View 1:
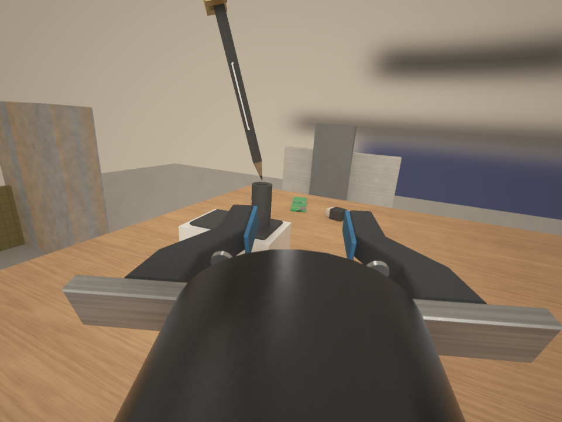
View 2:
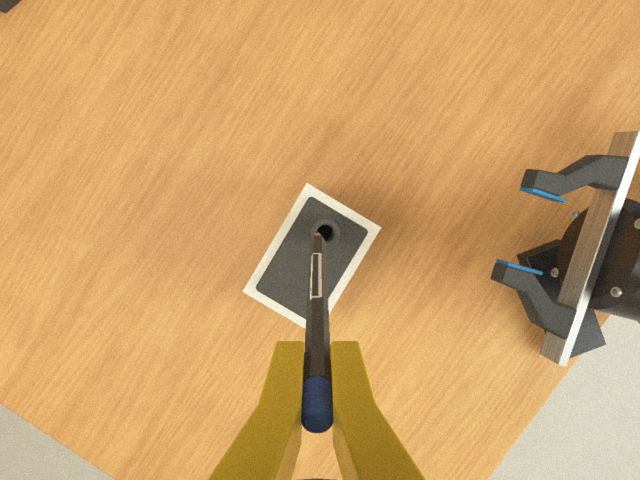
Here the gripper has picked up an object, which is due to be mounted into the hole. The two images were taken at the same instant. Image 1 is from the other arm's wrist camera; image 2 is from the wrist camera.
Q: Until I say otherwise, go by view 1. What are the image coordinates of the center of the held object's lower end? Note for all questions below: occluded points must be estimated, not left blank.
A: (261, 179)

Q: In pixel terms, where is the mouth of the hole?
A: (262, 183)

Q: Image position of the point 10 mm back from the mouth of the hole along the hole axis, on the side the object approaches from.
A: (262, 170)

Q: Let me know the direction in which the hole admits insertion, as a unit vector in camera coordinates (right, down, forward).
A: [-0.06, 0.95, 0.30]

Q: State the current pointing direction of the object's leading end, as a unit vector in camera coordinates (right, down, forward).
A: [0.21, 0.91, 0.35]

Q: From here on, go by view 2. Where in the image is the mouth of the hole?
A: (325, 233)

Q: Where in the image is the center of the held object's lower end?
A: (317, 232)

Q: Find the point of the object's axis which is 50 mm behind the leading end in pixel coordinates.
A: (317, 272)

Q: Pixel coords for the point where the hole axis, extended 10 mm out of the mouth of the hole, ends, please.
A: (325, 234)

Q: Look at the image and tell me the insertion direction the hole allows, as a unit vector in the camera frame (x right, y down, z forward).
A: [0.00, -0.06, 1.00]

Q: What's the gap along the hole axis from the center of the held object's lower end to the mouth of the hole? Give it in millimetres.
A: 2.3 mm

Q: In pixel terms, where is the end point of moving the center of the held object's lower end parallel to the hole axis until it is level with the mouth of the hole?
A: (317, 232)

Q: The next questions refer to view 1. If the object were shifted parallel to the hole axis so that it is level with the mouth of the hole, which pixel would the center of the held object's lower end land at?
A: (261, 182)

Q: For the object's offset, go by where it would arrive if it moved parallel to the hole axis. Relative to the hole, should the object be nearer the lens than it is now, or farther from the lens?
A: Nearer

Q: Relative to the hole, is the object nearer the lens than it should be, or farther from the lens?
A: Farther

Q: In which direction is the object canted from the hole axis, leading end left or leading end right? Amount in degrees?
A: Right, 16°

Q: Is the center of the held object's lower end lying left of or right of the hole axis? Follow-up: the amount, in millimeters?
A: Left, 0.3 mm

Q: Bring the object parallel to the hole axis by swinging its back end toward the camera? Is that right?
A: No

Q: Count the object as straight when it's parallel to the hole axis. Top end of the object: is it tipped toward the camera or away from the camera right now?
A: toward

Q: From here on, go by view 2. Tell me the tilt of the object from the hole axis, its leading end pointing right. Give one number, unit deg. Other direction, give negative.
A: 0
